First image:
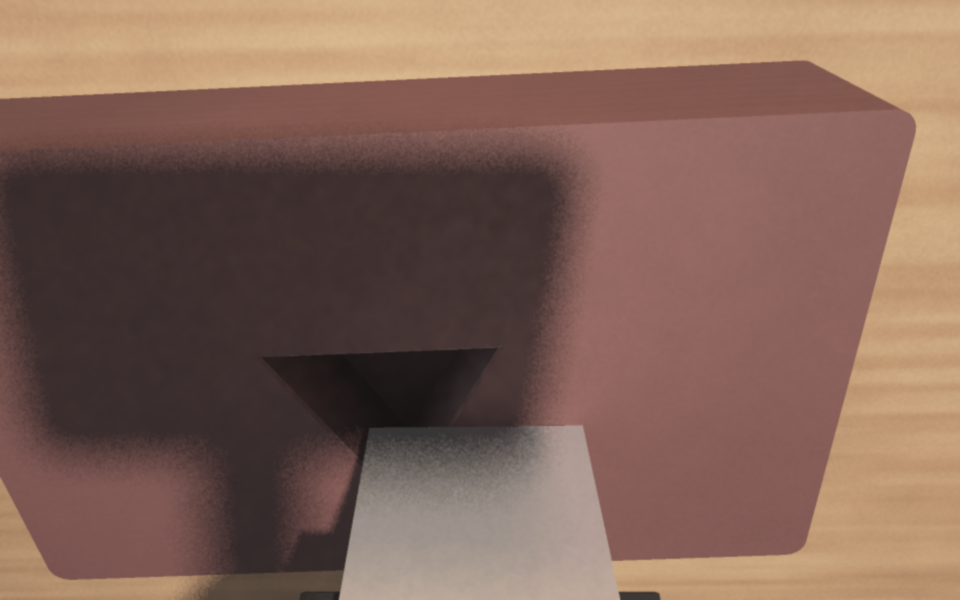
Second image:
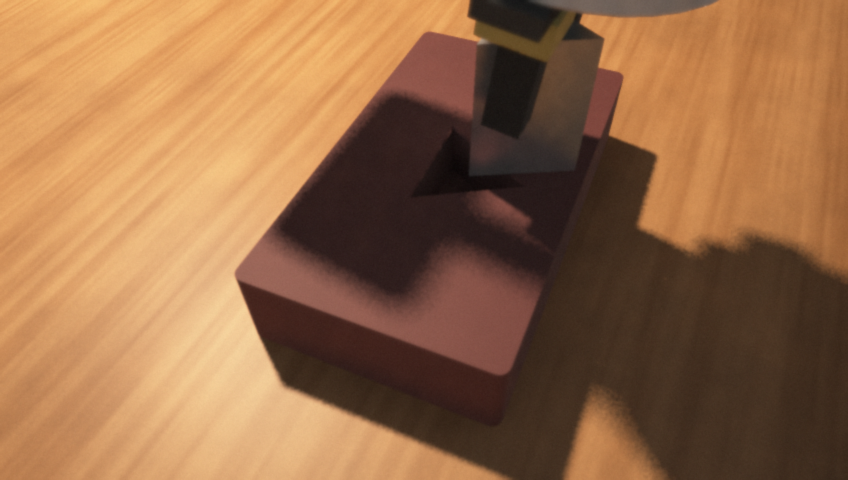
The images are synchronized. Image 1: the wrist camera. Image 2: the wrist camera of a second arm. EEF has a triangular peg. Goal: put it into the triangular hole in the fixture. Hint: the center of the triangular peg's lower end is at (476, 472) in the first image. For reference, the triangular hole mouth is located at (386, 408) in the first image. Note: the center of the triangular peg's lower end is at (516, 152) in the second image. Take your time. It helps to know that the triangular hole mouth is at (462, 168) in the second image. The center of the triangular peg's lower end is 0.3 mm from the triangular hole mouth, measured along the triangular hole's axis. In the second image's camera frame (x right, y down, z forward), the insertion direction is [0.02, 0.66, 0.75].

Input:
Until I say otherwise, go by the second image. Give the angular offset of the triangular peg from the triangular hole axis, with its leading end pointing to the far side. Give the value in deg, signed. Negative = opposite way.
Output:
-0.6
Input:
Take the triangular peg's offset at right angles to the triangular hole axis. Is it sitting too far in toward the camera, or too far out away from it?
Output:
Too far out away from it
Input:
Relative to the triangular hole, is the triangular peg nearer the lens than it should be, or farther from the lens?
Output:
Farther
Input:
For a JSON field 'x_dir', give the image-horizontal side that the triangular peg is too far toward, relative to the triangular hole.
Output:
right
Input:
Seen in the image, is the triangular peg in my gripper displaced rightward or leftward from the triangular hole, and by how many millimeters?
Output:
Rightward, 17.7 mm
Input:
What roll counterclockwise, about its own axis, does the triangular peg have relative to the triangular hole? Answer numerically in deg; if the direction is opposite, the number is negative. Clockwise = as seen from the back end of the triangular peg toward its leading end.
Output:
-2.6
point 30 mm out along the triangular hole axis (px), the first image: (360, 560)
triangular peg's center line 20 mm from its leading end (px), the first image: (478, 569)
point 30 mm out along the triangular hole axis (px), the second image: (465, 93)
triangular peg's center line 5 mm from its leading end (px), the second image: (518, 141)
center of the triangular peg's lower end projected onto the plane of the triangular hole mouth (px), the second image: (516, 153)
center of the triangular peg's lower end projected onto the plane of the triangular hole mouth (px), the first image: (476, 470)
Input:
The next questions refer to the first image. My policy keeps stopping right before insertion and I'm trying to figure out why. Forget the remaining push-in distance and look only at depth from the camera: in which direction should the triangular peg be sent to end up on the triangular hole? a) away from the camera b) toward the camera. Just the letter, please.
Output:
b
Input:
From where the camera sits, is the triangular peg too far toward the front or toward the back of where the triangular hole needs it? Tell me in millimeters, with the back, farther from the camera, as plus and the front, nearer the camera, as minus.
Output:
+12.3 mm
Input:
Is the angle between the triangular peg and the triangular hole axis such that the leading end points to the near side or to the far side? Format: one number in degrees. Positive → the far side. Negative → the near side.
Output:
-0.3
